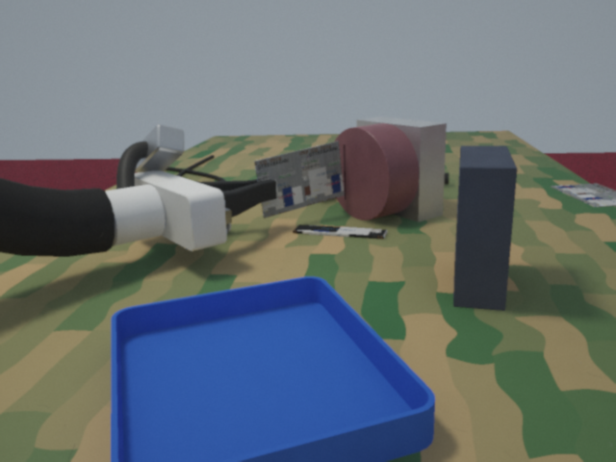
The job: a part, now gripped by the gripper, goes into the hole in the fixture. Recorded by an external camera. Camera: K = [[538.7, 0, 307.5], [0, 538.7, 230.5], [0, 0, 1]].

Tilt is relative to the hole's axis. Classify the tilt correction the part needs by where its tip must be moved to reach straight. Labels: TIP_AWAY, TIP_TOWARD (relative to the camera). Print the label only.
TIP_AWAY
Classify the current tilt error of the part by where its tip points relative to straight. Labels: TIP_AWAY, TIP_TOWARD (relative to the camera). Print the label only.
TIP_TOWARD
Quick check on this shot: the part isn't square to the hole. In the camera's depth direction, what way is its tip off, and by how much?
Toward the camera, 10°
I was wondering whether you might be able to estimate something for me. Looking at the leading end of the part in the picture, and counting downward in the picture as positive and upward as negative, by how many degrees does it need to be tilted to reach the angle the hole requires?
+4°
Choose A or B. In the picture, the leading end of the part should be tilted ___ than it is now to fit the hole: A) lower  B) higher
A
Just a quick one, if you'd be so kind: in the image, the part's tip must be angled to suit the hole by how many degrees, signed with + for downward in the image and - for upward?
+4°
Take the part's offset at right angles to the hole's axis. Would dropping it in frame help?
Yes
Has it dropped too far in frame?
No
